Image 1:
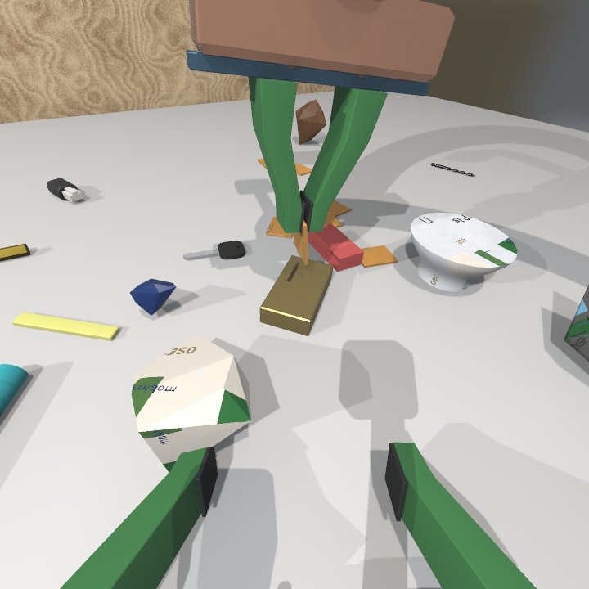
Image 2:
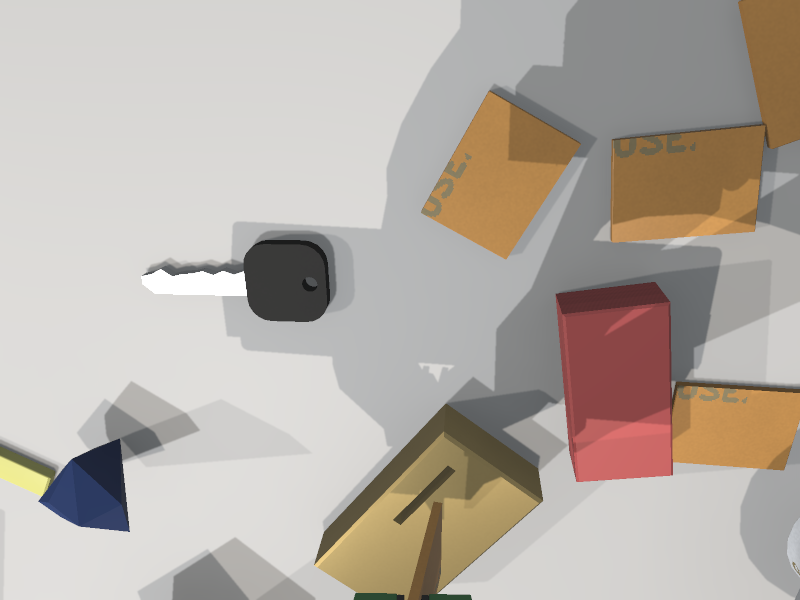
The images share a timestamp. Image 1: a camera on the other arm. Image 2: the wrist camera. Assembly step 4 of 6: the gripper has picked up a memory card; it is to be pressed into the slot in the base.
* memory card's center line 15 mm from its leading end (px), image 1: [300, 236]
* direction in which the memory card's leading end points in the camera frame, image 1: [0.06, 0.66, 0.75]
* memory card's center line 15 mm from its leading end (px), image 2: [425, 588]
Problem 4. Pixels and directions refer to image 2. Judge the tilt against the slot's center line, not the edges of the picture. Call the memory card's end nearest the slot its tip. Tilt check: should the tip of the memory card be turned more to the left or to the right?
left
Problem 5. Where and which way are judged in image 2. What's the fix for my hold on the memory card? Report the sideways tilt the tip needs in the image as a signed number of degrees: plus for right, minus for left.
-7°
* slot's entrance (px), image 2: [423, 496]
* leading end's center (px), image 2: [437, 537]
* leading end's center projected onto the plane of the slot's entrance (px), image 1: [299, 270]
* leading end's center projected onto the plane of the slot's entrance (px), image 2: [440, 497]
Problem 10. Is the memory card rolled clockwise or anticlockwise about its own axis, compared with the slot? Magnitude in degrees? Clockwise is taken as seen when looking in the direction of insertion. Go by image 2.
anticlockwise, 37°
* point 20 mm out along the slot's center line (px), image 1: [295, 248]
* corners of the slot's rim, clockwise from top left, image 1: [297, 261], [300, 262], [289, 282], [286, 281]
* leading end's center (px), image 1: [301, 253]
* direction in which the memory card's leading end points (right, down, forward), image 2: [0.24, -0.44, 0.87]
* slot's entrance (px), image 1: [293, 271]
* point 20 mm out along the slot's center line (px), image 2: [417, 552]
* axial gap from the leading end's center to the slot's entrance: 14.7 mm
